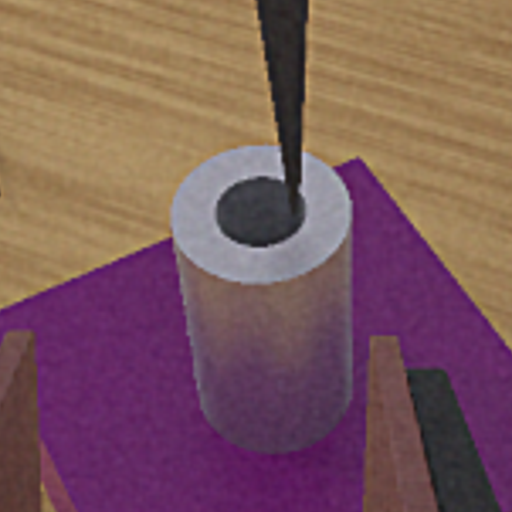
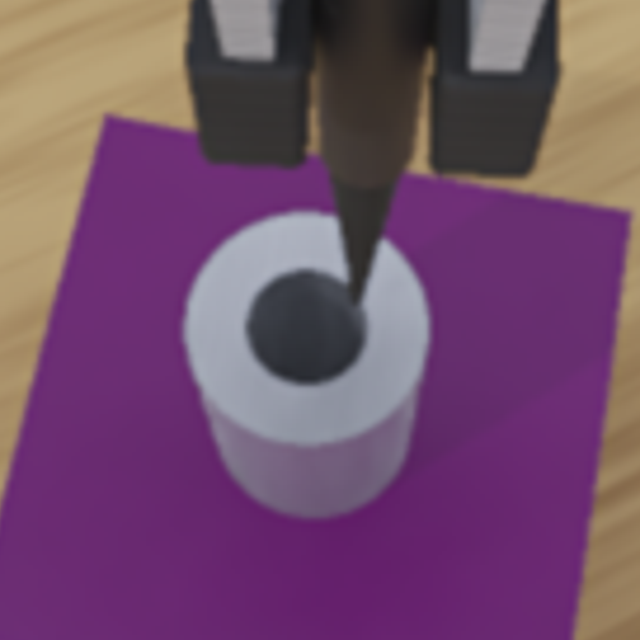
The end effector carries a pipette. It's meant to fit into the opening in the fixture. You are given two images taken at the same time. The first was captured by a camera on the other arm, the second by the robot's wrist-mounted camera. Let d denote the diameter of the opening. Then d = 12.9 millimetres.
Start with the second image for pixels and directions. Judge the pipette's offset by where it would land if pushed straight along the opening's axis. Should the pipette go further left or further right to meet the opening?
left
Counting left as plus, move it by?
5 mm
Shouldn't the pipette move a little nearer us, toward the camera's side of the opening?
Yes
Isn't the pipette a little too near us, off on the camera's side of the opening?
No
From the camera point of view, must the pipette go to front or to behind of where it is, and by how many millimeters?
To front, 2 mm
